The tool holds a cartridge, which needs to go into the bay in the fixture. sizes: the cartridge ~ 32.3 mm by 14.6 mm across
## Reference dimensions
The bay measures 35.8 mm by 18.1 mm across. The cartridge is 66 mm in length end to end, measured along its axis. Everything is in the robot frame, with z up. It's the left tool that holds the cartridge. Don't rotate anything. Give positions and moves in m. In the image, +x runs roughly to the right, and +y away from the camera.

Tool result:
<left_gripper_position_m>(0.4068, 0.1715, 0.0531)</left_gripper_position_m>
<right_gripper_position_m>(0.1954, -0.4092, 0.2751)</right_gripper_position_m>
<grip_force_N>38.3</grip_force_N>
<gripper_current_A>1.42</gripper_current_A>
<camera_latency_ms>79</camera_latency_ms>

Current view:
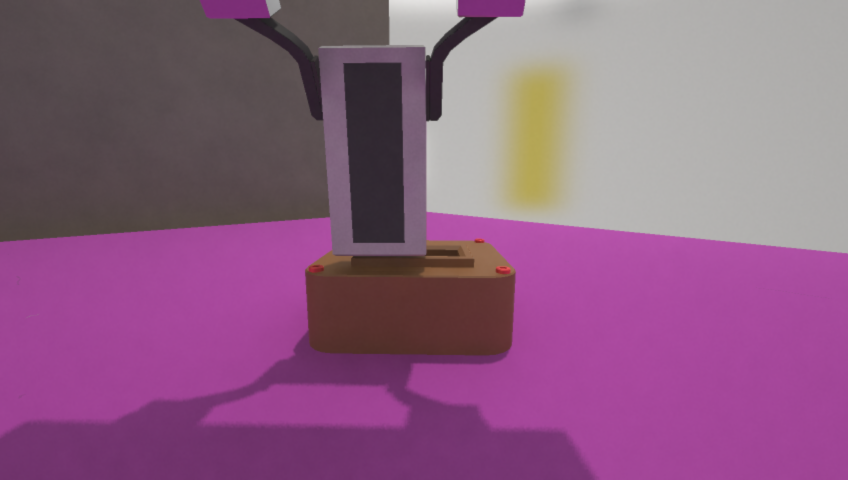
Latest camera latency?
79 ms
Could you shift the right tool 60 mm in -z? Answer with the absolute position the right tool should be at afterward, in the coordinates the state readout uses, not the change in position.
(0.1954, -0.4092, 0.2151)
